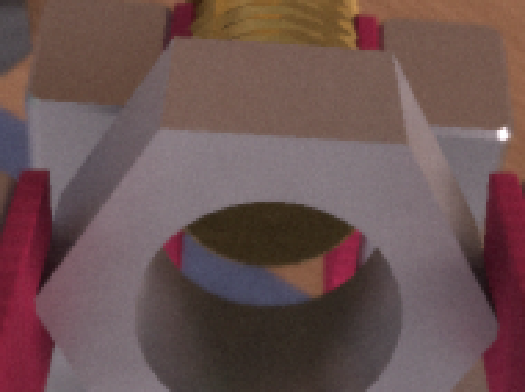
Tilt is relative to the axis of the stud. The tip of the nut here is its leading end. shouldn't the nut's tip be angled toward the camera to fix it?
yes
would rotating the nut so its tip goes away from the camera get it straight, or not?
no
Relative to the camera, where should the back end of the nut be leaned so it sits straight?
Away from the camera
